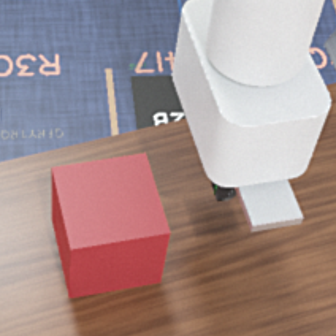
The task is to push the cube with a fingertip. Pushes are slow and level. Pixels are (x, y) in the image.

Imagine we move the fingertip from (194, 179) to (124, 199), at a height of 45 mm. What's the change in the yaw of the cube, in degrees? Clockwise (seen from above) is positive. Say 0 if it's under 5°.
0
